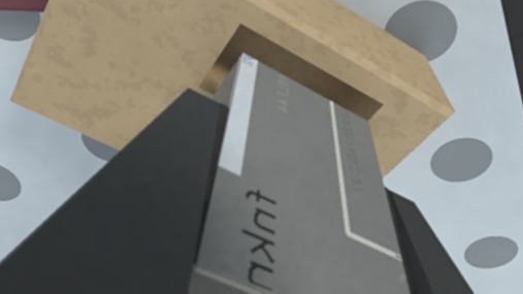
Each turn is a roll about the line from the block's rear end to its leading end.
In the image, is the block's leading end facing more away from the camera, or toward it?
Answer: Away
